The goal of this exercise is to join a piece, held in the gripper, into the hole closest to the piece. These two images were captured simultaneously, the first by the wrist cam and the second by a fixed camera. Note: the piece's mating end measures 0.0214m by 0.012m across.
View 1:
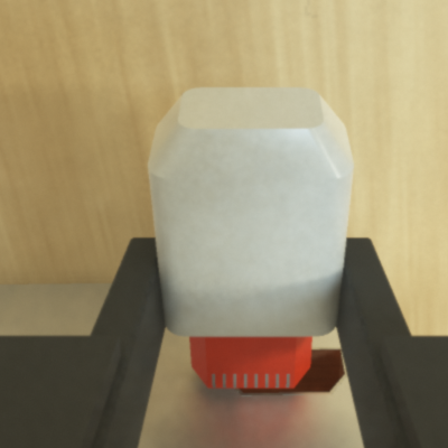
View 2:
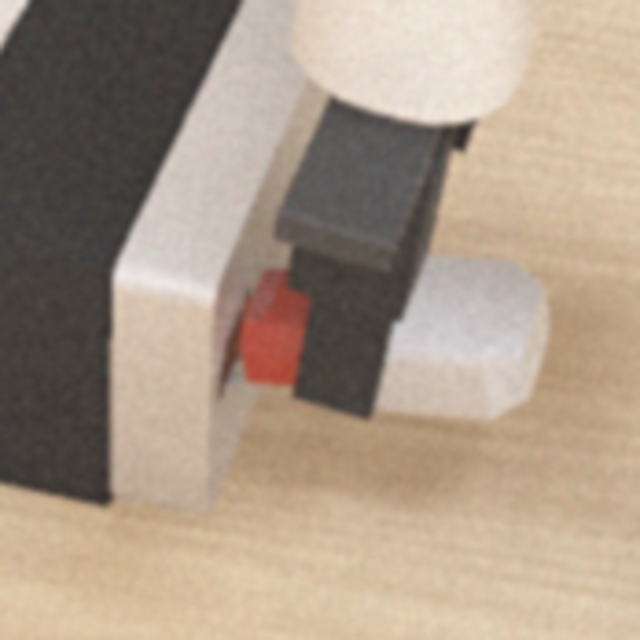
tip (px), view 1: (250, 362)
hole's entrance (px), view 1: (285, 370)
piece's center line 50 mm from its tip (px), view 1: (250, 117)
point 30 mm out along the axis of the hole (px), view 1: (285, 225)
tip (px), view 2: (257, 319)
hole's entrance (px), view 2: (235, 341)
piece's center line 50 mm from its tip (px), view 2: (527, 342)
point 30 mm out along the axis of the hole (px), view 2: (397, 376)
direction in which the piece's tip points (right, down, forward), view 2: [-0.96, -0.07, 0.28]
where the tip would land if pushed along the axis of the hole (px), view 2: (244, 316)
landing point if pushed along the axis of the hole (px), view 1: (251, 373)
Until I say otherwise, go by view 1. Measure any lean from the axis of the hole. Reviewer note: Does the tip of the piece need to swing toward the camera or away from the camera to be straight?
The tip needs to swing 10° toward the camera.
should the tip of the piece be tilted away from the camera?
no
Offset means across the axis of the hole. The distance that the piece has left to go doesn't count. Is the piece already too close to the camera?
Yes
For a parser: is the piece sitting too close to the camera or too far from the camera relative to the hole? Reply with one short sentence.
It is too close to the camera.
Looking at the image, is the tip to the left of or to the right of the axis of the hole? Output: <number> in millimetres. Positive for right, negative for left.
-6.2
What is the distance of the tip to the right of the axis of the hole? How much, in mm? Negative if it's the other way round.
-6.2
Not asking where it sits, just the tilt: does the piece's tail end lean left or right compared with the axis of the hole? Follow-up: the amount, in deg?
right, 1 degree
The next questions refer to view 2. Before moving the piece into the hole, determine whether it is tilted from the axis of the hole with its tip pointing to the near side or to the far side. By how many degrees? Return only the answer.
far side, 8 degrees
